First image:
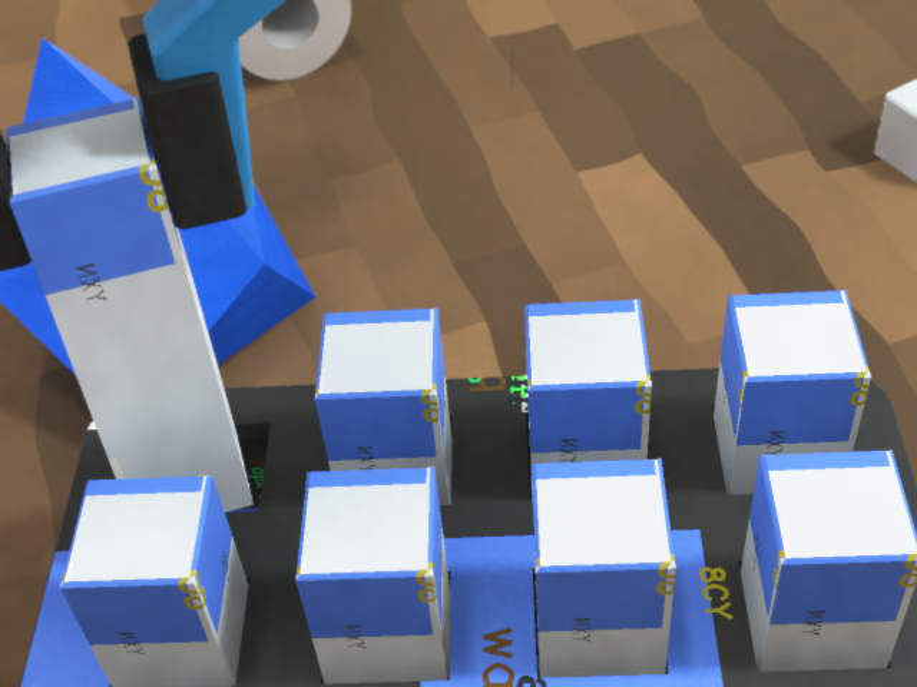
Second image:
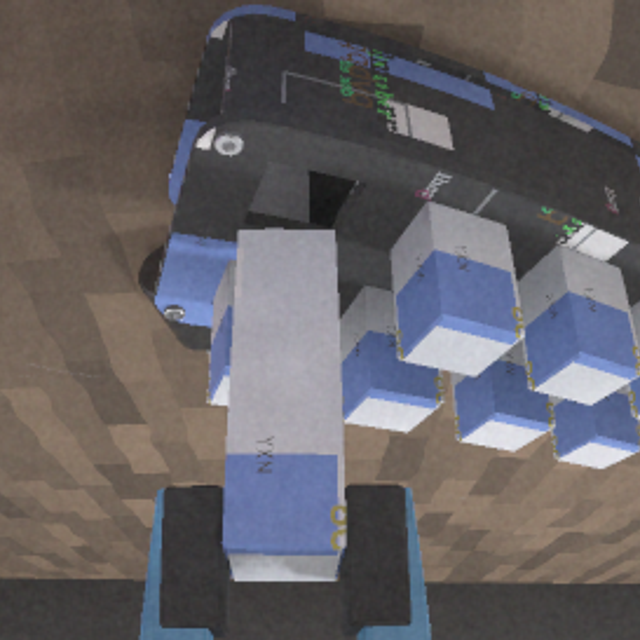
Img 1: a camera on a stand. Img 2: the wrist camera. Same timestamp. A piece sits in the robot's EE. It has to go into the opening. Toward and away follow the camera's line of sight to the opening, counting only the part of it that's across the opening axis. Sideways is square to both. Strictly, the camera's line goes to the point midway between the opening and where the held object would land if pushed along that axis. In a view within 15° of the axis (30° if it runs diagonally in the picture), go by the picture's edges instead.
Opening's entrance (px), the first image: [209, 468]
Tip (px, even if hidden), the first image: [189, 482]
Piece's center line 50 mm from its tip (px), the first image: [102, 219]
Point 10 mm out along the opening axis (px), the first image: [196, 428]
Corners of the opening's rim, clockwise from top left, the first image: [163, 427], [270, 422], [258, 511], [144, 515]
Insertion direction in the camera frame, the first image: [0.07, 0.69, 0.72]
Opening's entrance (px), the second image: [302, 203]
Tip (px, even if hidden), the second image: [286, 258]
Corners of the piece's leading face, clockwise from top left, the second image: [242, 229], [331, 229], [327, 285], [246, 285]
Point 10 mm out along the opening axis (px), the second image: [303, 243]
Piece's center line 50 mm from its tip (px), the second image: [284, 497]
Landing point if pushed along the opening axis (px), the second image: [287, 229]
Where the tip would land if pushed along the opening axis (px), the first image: [199, 510]
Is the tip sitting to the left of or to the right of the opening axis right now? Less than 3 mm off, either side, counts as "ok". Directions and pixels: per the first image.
Left
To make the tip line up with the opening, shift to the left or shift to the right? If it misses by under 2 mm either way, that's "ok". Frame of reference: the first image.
Right
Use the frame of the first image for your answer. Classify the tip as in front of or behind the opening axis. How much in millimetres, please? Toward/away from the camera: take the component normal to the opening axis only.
In front, 7.7 mm
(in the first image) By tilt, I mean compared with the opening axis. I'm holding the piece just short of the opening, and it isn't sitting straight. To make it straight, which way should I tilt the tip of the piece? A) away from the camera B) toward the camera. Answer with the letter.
A
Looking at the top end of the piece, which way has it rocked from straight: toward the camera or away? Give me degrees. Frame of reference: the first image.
Away from the camera, 5°
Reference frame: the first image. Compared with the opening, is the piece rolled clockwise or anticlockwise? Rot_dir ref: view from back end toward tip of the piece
Anticlockwise
